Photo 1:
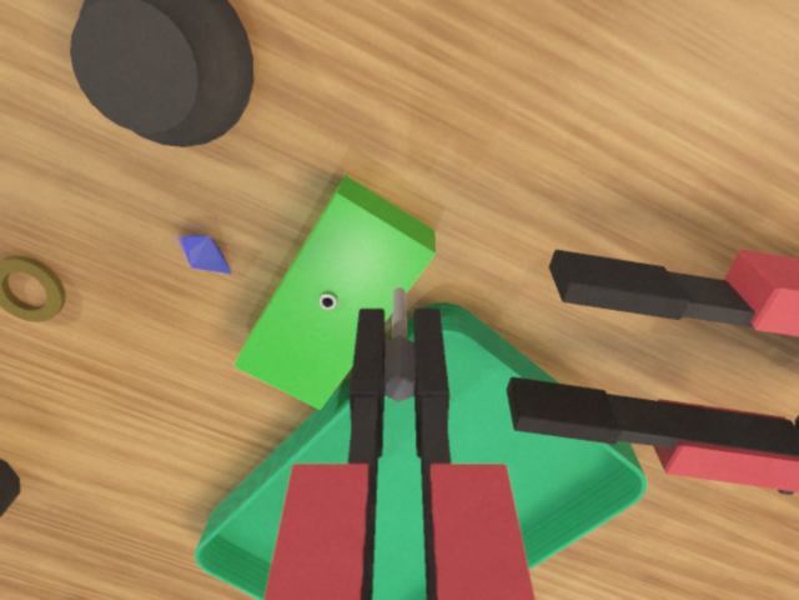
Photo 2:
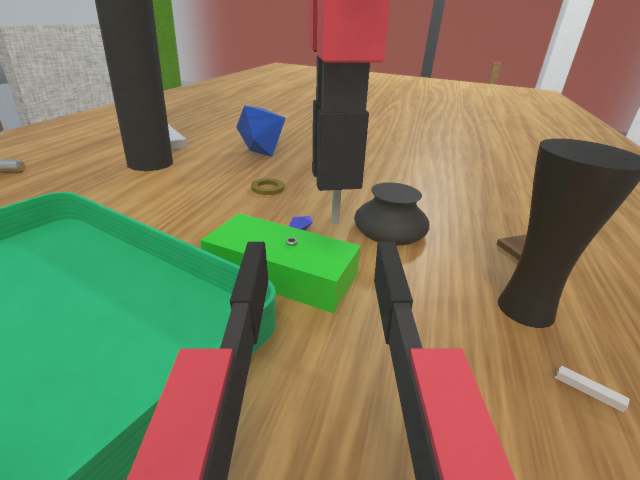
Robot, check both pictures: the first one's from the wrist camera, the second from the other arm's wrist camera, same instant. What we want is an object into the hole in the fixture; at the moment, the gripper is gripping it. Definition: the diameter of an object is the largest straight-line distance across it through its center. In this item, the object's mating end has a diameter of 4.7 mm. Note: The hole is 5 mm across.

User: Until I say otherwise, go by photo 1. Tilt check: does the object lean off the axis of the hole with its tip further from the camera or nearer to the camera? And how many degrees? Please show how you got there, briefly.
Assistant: If it were straight, the object would be seen about 29° from end-on
It's seen about 31° from end-on
Its tail end leans 31 - 29 = 2° further from the camera, so its tip points nearer to the camera
So: nearer, 2°

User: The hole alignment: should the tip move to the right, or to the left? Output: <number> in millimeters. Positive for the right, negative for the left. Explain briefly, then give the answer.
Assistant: Tip at (399, 293), hole at (327, 302)
Gap along the axis ≈ 30.4 mm
Pushed straight in, it lands at (402, 257)
Its miss has a component of 63.9 px to the right
Scale that way ≈ 2.44 px/mm
Offset = 63.9 / 2.44 = 26.2 mm
So: -26.2

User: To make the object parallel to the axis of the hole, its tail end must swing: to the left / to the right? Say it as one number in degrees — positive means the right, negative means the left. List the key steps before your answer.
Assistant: Tip at (399, 293)
50 mm back along its center line: (399, 385)
If it were straight, that would be at (391, 379)
The difference has a component of 9.1 px to the right
At about 3.62 px/mm, that's 9.1 / 3.62 = 2.5 mm
Its tail end leans asin(2.5 / 50) = 3° that way, so its tip points to the left
So: -3

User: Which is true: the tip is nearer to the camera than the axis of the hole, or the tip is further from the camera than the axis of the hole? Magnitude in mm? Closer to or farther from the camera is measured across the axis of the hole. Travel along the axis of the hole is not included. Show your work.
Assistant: Photo 1: tip at (399, 293), hole at (327, 302)
Photo 2: tip at (335, 222), hole at (291, 240)
Let g be the gap along the axis, d the offset away from photo 1's camera, and s the offset to the right in photo 1
s ≈ 26.1 mm
In photo 1 it looks -10.6 mm out along the axis: 0.51 g + 0.85 d - 0.09 s = -10.6
In photo 2 it looks 11.0 mm out along the axis: 0.86 g + 0.06 d - 0.51 s = 11.0
Solving: g = 30.2 mm, d = -27.8 mm
So: nearer, 27.8 mm
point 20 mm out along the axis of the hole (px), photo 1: (319, 327)
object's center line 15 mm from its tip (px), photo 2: (336, 198)
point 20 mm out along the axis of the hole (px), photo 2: (292, 213)
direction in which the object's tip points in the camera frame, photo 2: [-0.02, 0.84, 0.55]
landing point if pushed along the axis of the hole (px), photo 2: (331, 265)
